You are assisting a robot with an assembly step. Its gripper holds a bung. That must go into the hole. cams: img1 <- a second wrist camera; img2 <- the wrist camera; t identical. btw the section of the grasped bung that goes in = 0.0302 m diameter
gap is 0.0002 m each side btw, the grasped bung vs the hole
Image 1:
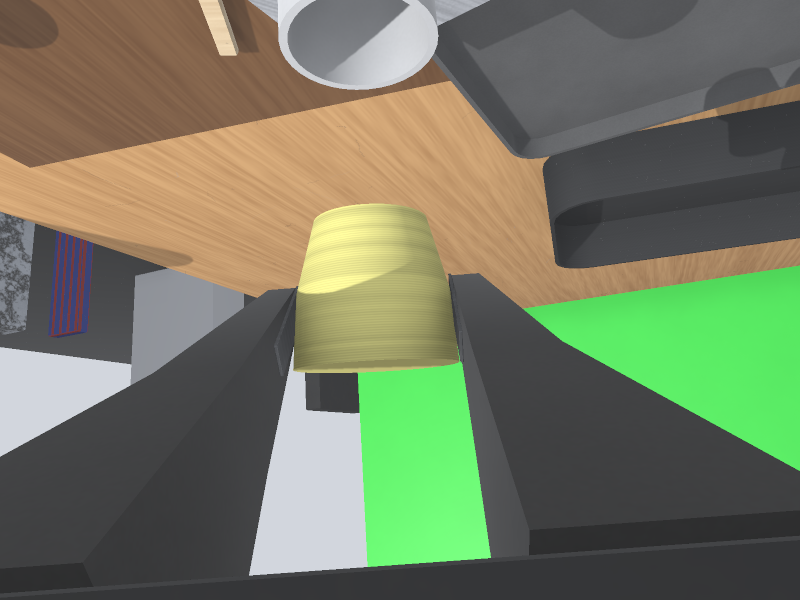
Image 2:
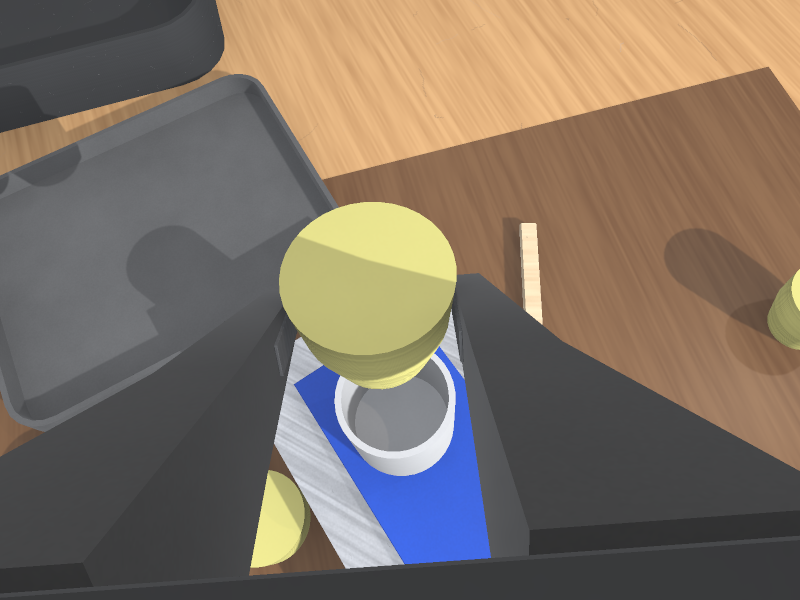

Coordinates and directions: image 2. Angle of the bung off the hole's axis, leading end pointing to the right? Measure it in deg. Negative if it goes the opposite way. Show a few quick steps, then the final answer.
Leading end at (380, 340)
20 mm back along its center line: (372, 297)
If it were straight, that would be at (370, 304)
The difference has a component of 3.6 px to the right
At about 5.19 px/mm, that's 3.6 / 5.19 = 0.7 mm
Its rear end leans asin(0.7 / 20) = 2° that way, so its leading end points to the left
So: -2
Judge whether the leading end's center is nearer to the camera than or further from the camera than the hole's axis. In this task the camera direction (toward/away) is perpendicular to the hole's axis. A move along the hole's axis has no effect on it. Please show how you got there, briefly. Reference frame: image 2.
Image 2: leading end at (380, 340), hole at (394, 396)
Image 1: leading end at (370, 222), hole at (359, 43)
Let g be the gap along the axis, d the offset away from image 2's camera, and s the offset to the right in image 2
s ≈ 0.4 mm
In image 2 it looks 12.8 mm out along the axis: 0.27 g + 0.96 d = 12.8
In image 1 it looks 33.5 mm out along the axis: 0.79 g + 0.58 d + 0.18 s = 33.5
Solving: g = 41.0 mm, d = 1.8 mm
So: Further
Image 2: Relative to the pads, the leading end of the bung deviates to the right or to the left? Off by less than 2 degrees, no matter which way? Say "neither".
neither
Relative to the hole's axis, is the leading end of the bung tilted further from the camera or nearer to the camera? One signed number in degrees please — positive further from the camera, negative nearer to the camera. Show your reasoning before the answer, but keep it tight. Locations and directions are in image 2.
If it were straight, the bung would be seen about 21° from end-on
It's seen about 25° from end-on
Its rear end leans 25 - 21 = 4° further from the camera, so its leading end points nearer to the camera
So: -4
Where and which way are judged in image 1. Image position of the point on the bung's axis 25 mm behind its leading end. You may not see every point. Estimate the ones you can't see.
(376, 345)
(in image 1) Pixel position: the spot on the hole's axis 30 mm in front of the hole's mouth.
(366, 169)
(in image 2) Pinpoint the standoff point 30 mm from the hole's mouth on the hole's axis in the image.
(385, 363)
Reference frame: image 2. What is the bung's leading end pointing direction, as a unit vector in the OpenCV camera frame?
[0.03, 0.48, 0.88]
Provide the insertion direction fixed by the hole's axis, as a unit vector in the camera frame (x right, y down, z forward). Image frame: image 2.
[0.05, 0.41, 0.91]
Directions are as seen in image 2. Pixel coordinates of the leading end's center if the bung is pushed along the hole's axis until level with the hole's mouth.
(394, 390)
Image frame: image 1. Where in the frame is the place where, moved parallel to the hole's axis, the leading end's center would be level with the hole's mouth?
(360, 48)
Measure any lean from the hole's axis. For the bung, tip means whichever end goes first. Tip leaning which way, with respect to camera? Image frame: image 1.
Toward the camera.
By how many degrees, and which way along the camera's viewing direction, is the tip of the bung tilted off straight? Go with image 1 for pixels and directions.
4° toward the camera
